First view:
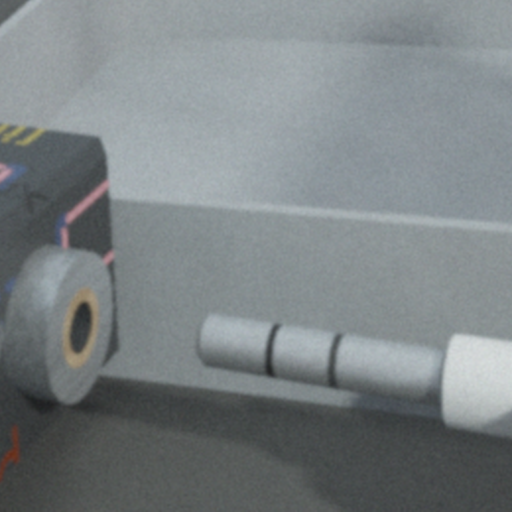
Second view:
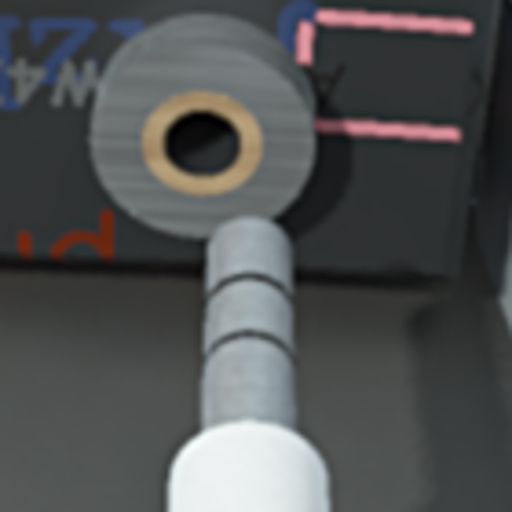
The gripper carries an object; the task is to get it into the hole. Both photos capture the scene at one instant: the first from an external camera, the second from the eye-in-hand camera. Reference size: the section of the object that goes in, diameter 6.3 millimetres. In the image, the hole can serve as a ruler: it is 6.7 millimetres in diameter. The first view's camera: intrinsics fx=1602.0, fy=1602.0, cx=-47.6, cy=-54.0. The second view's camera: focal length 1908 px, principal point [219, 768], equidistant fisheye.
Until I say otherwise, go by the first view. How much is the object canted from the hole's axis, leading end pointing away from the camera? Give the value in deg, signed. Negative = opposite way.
-0.9

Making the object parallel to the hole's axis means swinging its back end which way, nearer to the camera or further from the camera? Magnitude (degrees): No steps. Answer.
0.9° nearer

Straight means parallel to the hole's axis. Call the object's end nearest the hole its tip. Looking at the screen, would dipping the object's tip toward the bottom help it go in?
No

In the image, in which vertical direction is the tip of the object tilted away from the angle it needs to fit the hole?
Down

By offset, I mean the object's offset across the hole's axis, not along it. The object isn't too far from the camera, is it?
Yes, it is.

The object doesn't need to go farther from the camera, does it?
No, it doesn't.
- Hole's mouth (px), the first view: [80, 327]
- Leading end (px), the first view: [201, 339]
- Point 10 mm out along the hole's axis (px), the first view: [155, 342]
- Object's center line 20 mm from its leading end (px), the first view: [364, 365]
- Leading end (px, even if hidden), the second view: [249, 245]
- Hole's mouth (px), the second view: [202, 143]
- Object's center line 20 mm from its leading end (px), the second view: [249, 395]
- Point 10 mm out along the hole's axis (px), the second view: [196, 204]
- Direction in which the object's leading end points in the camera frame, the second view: [0.01, -0.73, 0.68]
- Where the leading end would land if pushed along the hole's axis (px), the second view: [254, 155]
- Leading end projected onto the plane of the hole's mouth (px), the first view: [96, 318]

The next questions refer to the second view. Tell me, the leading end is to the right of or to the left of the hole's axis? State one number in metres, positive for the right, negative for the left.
0.0044
